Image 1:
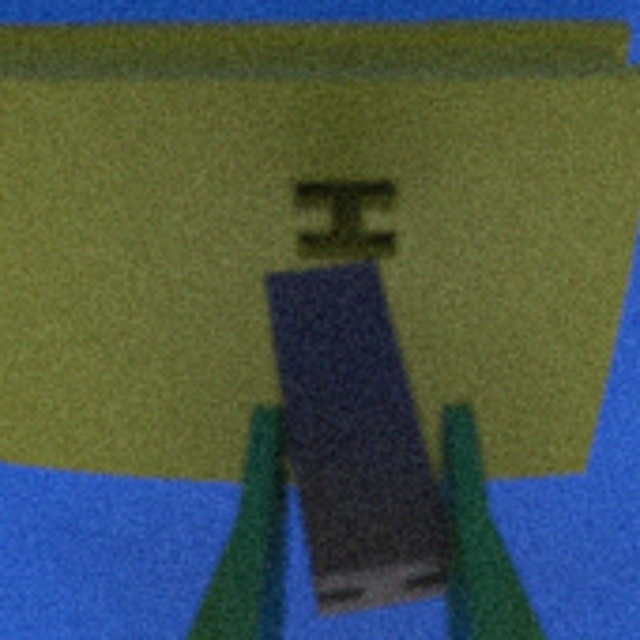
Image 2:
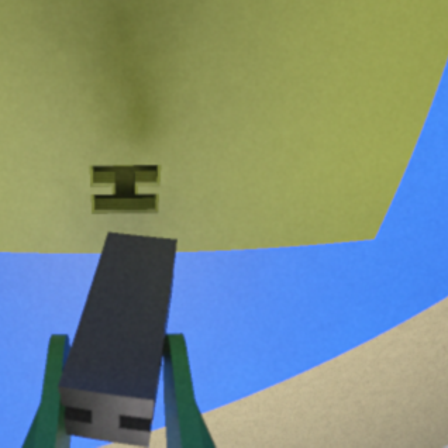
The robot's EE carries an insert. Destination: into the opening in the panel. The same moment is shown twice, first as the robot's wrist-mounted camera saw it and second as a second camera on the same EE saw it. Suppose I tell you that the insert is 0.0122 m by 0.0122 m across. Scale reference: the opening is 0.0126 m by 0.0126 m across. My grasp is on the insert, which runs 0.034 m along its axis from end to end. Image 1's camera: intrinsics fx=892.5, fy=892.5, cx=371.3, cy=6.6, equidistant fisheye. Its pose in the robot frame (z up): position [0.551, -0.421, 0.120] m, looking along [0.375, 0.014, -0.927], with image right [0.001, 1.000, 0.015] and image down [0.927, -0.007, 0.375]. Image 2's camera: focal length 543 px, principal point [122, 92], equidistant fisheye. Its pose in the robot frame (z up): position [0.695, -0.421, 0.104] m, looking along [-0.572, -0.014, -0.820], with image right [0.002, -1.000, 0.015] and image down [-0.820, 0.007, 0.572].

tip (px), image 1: [321, 300]
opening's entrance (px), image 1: [346, 223]
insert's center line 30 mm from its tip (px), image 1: [374, 549]
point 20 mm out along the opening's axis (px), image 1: [344, 330]
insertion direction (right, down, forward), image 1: [-0.02, -0.37, 0.93]
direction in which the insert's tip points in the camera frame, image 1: [-0.19, -0.56, 0.81]
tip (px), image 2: [141, 262]
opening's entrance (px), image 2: [125, 190]
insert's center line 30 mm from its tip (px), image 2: [111, 395]
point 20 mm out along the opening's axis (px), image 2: [127, 271]
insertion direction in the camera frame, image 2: [-0.02, -0.57, 0.82]
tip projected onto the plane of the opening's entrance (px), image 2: [137, 195]
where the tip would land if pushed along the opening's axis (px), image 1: [325, 213]
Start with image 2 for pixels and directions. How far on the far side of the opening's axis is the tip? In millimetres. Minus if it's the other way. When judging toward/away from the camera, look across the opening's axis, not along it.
1.7
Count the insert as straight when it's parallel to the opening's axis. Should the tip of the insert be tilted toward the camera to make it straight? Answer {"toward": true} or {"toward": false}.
{"toward": true}
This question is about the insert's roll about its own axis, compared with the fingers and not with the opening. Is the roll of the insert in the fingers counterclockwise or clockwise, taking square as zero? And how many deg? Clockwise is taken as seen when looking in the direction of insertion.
clockwise, 1 degree
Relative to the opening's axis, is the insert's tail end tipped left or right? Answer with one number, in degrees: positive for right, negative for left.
-10
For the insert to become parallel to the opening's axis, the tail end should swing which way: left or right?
right
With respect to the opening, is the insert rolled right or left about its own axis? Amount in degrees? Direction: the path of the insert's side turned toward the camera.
0 degrees
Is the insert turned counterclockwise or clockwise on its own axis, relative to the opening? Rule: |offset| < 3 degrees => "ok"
ok
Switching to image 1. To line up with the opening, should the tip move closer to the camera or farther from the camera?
farther
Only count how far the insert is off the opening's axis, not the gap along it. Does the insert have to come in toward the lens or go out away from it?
out
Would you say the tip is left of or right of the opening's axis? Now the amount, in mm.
left, 2.6 mm
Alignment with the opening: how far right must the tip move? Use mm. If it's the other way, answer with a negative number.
2.6
